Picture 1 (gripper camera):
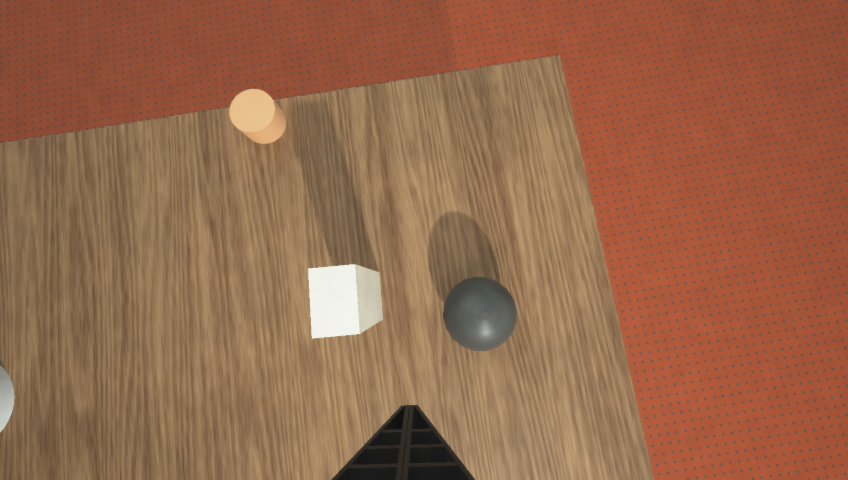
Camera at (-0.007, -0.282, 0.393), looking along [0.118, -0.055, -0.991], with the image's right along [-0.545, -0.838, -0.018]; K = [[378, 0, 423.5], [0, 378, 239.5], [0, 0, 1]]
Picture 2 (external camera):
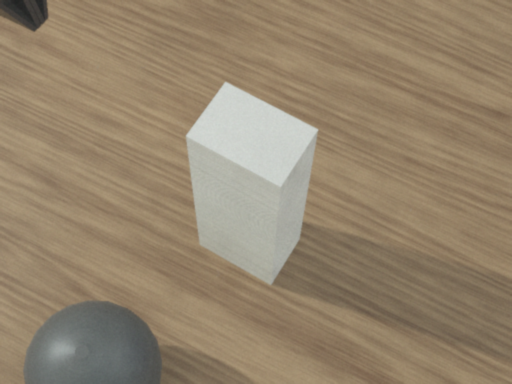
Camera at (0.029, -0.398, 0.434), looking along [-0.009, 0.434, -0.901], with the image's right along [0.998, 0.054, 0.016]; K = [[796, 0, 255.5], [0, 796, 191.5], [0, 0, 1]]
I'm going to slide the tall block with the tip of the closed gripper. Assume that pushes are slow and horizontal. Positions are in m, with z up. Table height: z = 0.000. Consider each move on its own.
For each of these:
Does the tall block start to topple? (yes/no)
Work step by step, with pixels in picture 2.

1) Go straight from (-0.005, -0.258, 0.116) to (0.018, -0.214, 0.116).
Center of mass: (250, 195)
Path: (183, 215) to (241, 131)
The push is 0.116 m up, and the edge of the base is 0.018 m past the center of mass.
Tipping takes table friction over about 0.2, and most tables have more.
Answer: yes

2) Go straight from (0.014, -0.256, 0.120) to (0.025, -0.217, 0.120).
Center of mass: (250, 195)
Path: (226, 210) to (257, 134)
The push is 0.120 m up, and the edge of the base is 0.017 m past the center of mass.
Tipping takes table friction over about 0.1, and most tables have more.
Answer: yes

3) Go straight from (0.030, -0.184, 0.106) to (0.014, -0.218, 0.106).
Center of mass: (250, 195)
Path: (270, 90) to (233, 150)
The push is 0.106 m up, and the edge of the base is 0.018 m past the center of mass.
Tipping takes table friction over about 0.2, and most tables have more.
Answer: yes

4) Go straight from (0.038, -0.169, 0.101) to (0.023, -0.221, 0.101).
Center of mass: (250, 195)
Path: (287, 70) to (251, 161)
The push is 0.101 m up, and the edge of the base is 0.017 m past the center of mass.
Tipping takes table friction over about 0.2, and most tables have more.
Answer: yes
